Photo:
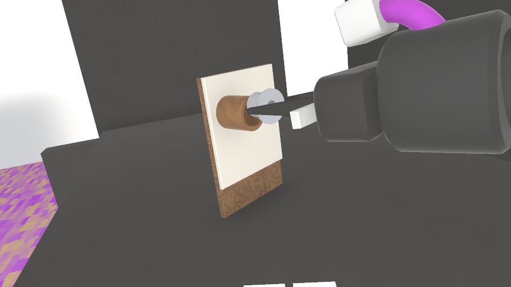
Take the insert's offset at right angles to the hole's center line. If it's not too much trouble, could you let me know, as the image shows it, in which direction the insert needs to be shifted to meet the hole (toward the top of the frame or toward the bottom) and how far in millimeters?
Toward the bottom of the frame, 8.0 mm
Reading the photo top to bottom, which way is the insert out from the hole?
Toward the top
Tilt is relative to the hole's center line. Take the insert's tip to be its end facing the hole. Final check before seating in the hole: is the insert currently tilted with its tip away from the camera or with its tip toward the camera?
It is tilted with its tip 9° away from the camera.
